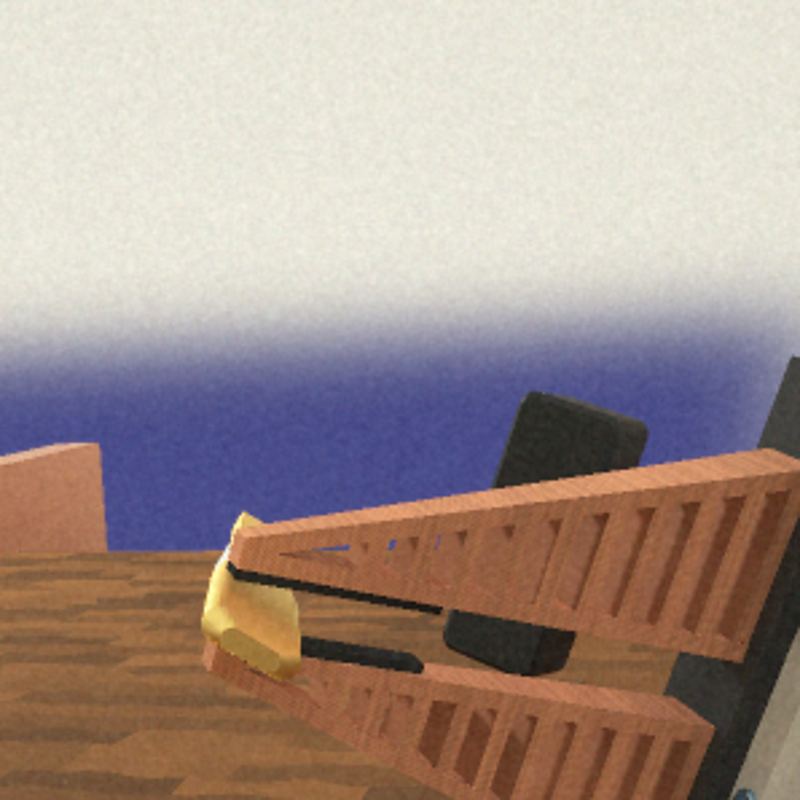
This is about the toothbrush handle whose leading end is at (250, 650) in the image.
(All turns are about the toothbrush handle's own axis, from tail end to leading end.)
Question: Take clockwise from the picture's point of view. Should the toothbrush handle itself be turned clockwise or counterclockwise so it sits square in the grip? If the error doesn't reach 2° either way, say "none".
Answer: counterclockwise

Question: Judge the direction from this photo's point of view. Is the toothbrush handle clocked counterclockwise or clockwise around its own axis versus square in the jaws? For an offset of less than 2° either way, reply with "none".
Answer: clockwise
